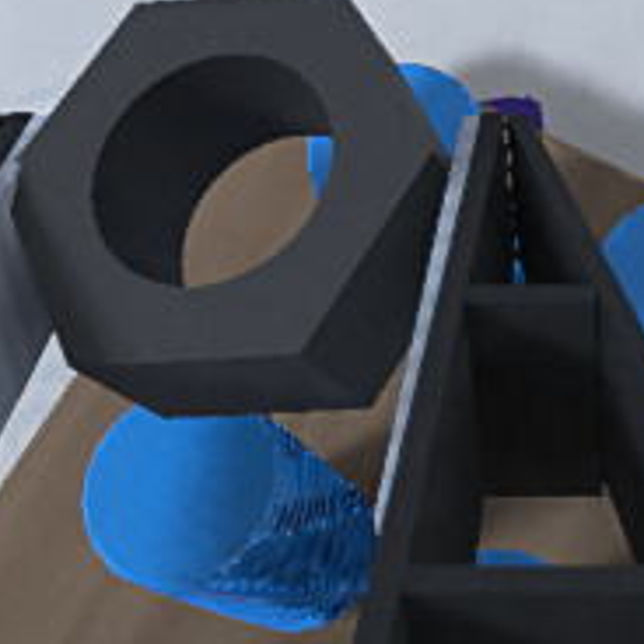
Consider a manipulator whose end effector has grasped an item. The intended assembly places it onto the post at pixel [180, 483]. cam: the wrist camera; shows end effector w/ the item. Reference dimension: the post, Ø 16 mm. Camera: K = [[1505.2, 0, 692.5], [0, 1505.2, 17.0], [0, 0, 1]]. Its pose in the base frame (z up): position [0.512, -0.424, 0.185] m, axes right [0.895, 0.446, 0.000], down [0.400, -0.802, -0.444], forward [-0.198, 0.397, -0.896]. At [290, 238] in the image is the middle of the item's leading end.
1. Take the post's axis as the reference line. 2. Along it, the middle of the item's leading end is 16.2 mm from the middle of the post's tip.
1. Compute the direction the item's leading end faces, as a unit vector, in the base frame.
[0.15, 0.03, -0.99]

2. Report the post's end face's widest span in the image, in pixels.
203 px

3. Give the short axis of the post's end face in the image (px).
174 px

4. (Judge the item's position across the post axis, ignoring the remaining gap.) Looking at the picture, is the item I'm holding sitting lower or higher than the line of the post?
higher

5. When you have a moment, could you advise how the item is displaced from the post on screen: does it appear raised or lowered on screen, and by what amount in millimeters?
Raised, 14.6 mm

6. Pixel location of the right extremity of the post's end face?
[273, 483]

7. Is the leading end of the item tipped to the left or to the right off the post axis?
right

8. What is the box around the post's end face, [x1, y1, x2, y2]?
[86, 390, 273, 581]

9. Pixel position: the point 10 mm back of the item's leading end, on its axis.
[234, 186]

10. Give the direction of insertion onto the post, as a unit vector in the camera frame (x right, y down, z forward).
[0.00, 0.44, 0.90]

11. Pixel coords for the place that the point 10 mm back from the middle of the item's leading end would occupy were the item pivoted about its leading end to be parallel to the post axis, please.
[254, 191]

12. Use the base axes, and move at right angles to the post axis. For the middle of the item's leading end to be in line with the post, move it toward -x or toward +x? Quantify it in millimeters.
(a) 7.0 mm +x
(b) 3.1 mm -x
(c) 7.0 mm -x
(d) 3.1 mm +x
b

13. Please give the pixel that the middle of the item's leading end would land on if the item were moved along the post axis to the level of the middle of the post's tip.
[337, 299]

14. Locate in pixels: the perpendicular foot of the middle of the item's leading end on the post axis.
[108, 443]

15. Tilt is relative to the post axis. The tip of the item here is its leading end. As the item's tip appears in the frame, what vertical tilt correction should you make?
Tip tilted up

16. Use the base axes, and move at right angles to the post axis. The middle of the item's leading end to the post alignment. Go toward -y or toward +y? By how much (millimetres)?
-y, 17.9 mm

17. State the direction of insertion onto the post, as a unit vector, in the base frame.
[0.00, 0.00, -1.00]
